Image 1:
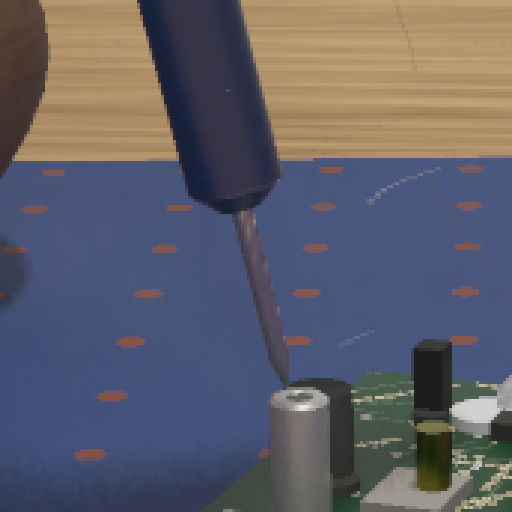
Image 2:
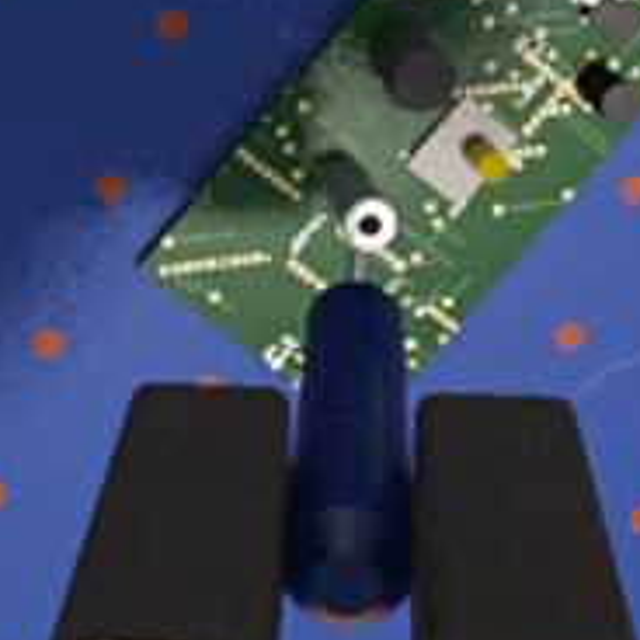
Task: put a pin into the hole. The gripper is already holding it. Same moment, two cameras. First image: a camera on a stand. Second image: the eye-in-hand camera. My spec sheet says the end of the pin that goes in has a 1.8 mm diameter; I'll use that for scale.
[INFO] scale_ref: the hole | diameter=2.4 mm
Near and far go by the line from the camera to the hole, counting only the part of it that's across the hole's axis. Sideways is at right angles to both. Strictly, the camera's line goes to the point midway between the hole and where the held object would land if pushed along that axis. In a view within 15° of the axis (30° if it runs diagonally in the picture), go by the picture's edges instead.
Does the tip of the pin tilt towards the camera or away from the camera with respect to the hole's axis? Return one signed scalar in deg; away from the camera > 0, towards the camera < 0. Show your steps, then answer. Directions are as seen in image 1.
If it were straight, the pin would be seen about 71° from end-on
It's seen about 68° from end-on
Its back end leans 71 - 68 = 3° towards the camera, so its tip points away from the camera
So: 3
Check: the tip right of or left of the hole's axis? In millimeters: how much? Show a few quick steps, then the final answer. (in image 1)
Tip at [287, 388], hole at [299, 396]
Gap along the axis ≈ 1.4 mm
Pushed straight in, it lands at [287, 403]
Its miss has a component of 11.8 px left
Scale that way ≈ 11.33 px/mm
Offset = 11.8 / 11.33 = 1.0 mm
So: left, 1.0 mm
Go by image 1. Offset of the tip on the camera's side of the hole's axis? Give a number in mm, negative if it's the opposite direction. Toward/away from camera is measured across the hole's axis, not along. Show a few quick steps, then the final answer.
Image 1: tip at [287, 388], hole at [299, 396]
Image 2: tip at [357, 246], hole at [370, 225]
Let g be the gap along the axis, d the offset away from image 1's camera, and s the offset to the right in image 1
s ≈ -1.0 mm
In image 1 it looks 0.7 mm out along the axis: 0.95 g + 0.32 d = 0.7
In image 2 it looks -2.2 mm across the axis (right is positive): 0.75 d + 0.66 s = -2.2
Solving: g = 1.4 mm, d = -2.1 mm
So: 2.1
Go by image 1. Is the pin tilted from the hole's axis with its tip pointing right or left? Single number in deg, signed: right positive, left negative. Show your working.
Tip at [287, 388]
30 mm back along its center line: [205, 64]
If it were straight, that would be at [277, 50]
The difference has a component of 72.5 px left
At about 11.91 px/mm, that's 72.5 / 11.91 = 6.1 mm
Its back end leans asin(6.1 / 30) = 12° that way, so its tip points right
So: 12
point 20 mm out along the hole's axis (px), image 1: [293, 175]
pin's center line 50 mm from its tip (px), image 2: [349, 505]
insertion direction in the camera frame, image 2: [-0.18, -0.24, 0.95]
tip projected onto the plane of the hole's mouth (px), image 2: [354, 241]
